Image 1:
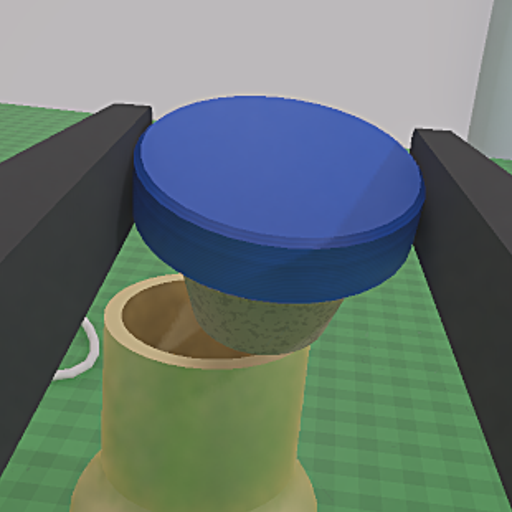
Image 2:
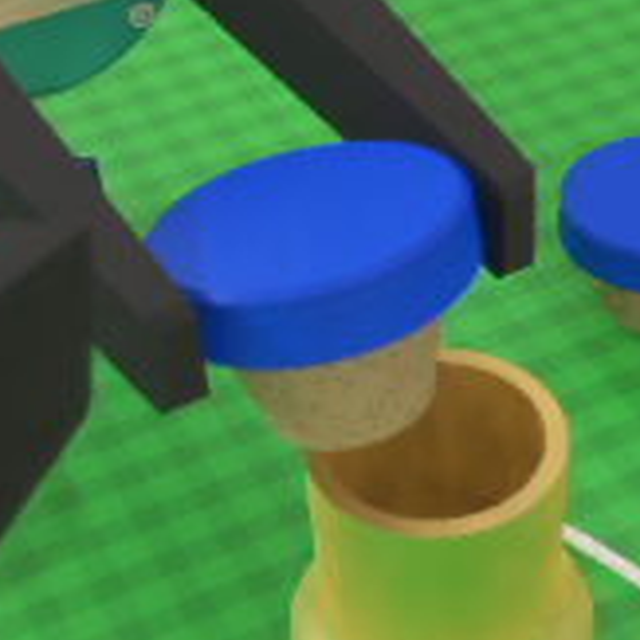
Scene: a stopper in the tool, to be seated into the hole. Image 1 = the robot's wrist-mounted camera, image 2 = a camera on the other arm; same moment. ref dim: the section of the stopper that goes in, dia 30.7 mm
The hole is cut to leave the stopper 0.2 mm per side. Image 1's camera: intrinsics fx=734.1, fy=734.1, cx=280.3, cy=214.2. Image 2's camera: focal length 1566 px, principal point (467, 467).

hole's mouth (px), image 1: (209, 314)
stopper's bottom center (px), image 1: (260, 306)
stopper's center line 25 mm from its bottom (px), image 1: (279, 180)
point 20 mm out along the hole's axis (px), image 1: (217, 210)
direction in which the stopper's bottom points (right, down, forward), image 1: [-0.12, 0.83, 0.55]
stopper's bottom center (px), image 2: (351, 401)
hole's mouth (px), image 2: (435, 437)
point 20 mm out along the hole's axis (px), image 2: (431, 329)
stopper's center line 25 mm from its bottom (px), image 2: (309, 240)
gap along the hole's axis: 0.0060 m
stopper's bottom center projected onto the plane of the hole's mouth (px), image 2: (354, 432)
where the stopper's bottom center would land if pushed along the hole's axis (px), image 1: (257, 338)
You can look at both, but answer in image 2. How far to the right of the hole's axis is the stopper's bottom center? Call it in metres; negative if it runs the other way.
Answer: -0.0112
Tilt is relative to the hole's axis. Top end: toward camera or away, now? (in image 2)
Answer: away
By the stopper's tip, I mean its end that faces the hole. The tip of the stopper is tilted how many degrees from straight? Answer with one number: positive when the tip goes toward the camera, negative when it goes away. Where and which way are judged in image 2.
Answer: +12.0°
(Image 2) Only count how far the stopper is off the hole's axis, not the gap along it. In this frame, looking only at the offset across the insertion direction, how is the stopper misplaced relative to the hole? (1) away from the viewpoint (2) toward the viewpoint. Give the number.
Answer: 1
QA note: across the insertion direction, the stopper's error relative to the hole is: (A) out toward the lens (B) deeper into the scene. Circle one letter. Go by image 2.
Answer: B
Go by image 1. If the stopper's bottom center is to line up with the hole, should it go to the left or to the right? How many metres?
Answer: left, 0.0088 m
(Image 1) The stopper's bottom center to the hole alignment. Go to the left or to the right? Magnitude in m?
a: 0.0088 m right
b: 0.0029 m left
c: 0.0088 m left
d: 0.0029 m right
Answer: c
